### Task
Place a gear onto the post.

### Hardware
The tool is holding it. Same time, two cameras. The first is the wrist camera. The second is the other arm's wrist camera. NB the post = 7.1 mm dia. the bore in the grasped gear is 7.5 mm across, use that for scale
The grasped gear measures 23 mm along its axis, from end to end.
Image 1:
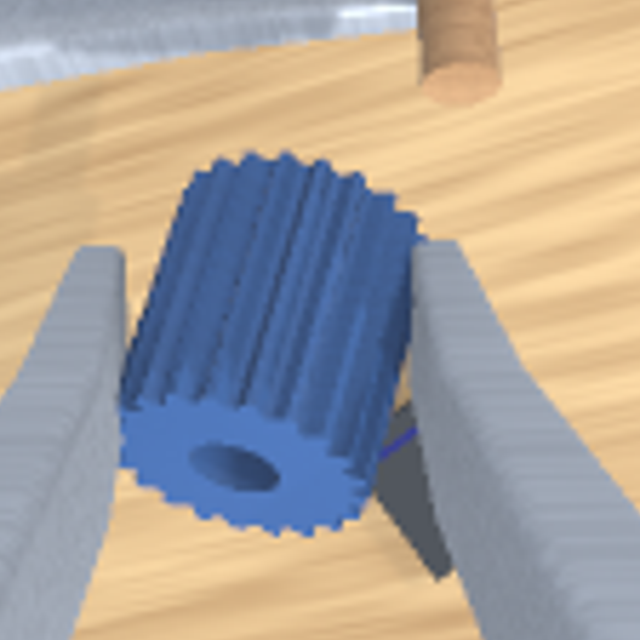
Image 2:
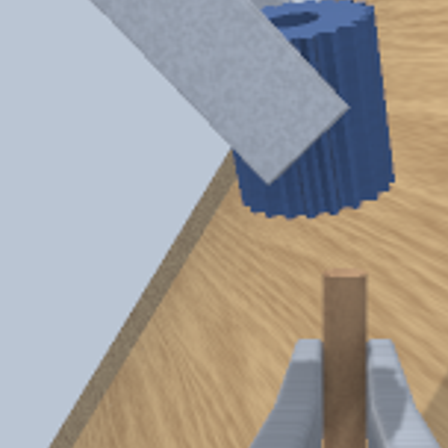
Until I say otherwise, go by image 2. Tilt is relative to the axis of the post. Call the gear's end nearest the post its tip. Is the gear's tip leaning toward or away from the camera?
It's leaning away from the camera.
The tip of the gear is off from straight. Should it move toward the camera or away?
toward
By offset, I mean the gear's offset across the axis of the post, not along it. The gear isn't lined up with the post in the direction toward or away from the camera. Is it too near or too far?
Too near
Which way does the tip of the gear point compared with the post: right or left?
Right
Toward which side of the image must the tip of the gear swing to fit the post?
Left
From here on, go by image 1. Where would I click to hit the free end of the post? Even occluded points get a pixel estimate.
[461, 84]
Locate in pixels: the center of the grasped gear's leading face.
[305, 230]
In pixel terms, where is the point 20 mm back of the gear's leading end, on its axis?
[245, 431]
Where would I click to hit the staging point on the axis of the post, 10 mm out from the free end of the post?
[468, 182]
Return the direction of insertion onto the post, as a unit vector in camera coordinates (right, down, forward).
[-0.01, -0.88, 0.47]
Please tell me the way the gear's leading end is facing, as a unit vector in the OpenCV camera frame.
[0.26, -0.81, 0.53]
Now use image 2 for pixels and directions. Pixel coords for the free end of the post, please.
[344, 272]
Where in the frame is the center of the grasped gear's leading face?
[318, 187]
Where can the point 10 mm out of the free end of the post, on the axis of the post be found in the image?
[344, 209]
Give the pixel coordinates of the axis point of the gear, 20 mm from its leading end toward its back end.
[295, 46]
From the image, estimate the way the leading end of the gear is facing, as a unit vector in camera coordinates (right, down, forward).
[0.13, 0.86, 0.49]
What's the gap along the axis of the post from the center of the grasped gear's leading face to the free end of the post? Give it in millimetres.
15.2 mm
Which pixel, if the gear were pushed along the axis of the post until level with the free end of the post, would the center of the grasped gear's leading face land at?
[318, 292]
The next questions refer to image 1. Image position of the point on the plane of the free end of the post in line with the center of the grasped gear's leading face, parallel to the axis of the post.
[300, 79]
